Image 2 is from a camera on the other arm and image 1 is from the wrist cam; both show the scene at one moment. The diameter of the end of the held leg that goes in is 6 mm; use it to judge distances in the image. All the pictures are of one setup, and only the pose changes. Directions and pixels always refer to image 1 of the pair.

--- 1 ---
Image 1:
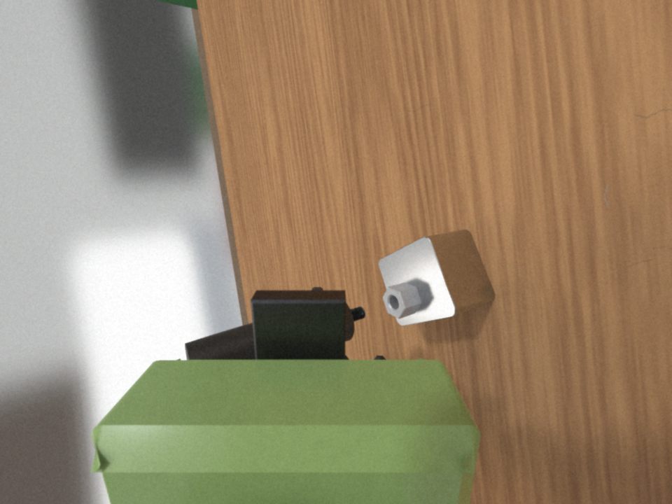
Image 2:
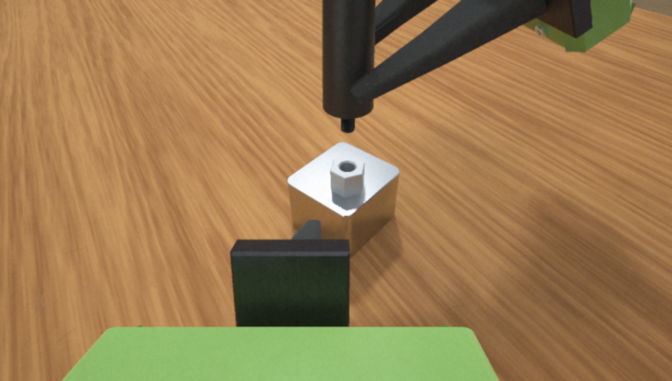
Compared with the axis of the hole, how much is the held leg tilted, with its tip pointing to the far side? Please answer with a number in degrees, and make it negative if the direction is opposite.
0.0
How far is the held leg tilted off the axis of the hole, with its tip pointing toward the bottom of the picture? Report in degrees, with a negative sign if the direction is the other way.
0.0
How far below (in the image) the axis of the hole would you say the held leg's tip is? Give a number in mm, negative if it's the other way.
0
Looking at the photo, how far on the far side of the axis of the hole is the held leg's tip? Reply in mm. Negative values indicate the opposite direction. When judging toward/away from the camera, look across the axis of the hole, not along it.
0
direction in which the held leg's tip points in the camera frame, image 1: [0.85, -0.15, 0.50]

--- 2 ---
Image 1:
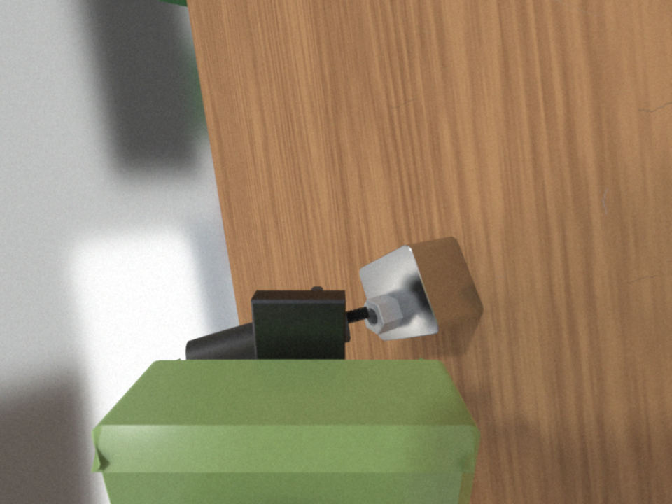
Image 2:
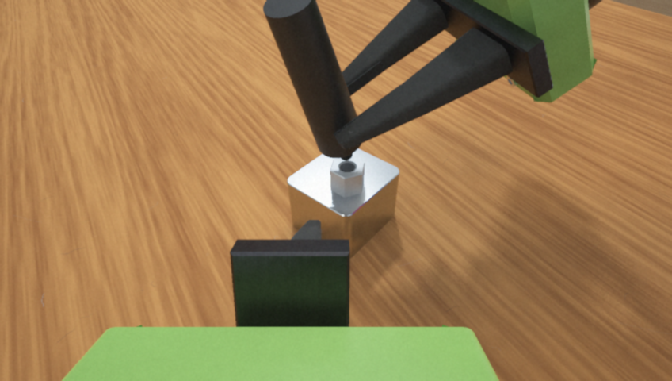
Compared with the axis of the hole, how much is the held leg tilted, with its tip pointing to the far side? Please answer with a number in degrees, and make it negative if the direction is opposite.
-19.6
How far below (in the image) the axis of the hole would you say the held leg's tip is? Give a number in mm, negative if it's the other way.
-3
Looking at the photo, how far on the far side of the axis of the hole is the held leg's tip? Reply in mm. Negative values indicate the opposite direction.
-3
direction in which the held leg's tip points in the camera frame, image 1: [0.96, -0.22, 0.19]

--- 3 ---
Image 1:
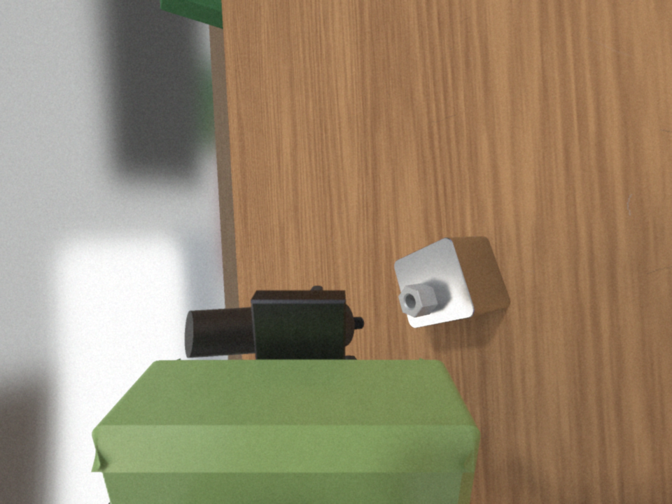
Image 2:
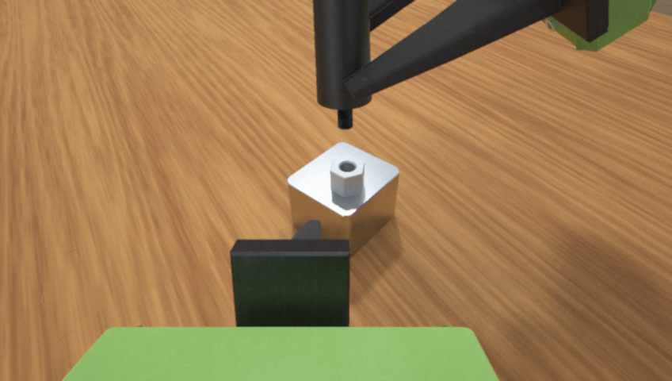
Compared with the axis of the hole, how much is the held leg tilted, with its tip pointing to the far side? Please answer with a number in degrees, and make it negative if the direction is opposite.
3.6
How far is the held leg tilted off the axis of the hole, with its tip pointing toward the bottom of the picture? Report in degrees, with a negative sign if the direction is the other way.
6.2
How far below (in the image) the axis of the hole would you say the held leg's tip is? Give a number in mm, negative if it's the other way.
5
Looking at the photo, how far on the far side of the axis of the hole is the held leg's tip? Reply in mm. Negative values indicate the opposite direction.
7
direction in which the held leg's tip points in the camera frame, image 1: [0.83, 0.07, 0.56]

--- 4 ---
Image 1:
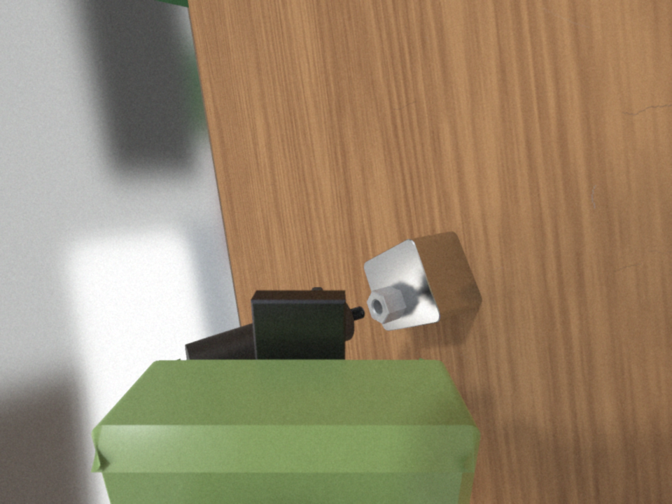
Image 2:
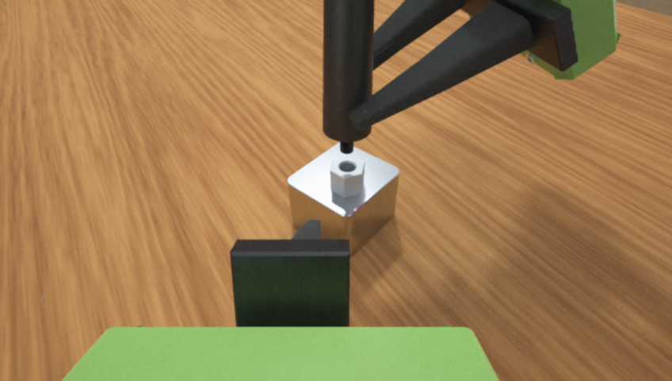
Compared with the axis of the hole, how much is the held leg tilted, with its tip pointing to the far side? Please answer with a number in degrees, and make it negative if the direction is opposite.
0.4
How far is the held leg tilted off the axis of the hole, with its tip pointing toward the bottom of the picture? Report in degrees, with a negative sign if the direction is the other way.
-0.2
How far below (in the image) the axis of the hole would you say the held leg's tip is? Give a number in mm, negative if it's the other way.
0
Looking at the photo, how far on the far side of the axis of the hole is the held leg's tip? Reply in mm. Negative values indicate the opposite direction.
1
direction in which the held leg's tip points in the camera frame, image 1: [0.84, -0.15, 0.52]
